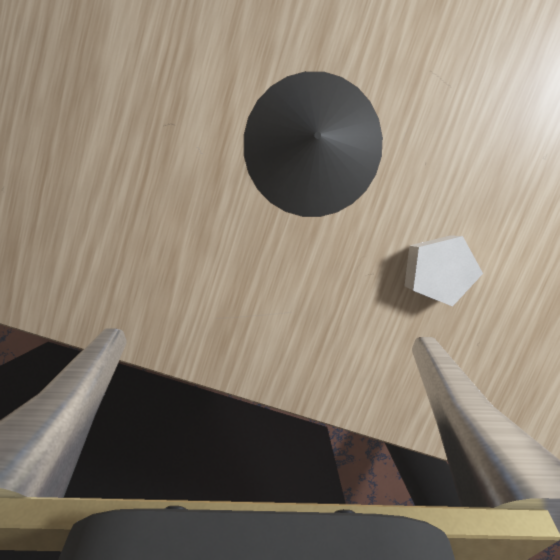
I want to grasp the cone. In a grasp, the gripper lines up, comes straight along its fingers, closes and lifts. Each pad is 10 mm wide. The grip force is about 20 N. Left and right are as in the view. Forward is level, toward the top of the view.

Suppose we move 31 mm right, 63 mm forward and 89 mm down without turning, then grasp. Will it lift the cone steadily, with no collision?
No.

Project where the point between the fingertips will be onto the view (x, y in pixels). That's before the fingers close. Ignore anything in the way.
(326, 187)

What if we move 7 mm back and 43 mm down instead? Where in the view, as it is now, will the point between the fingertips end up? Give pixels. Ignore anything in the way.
(272, 326)

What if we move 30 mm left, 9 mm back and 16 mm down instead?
(197, 348)
